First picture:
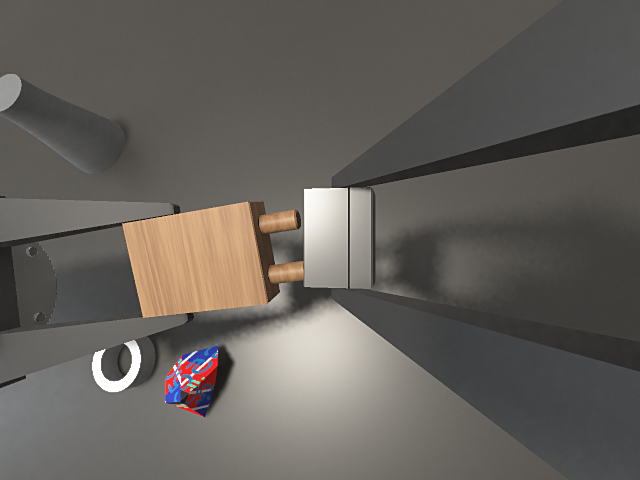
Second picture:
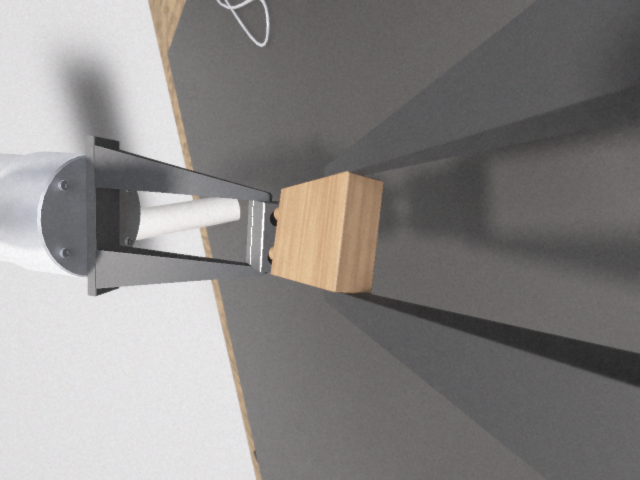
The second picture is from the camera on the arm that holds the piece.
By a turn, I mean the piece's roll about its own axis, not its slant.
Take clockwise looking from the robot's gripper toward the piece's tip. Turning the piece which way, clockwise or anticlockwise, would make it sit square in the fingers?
anticlockwise

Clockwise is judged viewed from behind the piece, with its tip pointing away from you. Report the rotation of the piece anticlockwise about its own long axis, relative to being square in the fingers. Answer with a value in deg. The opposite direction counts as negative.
-7

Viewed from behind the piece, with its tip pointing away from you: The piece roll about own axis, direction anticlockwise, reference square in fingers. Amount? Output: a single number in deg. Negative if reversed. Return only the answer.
-7

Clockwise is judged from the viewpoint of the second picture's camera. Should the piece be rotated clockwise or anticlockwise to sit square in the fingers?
anticlockwise
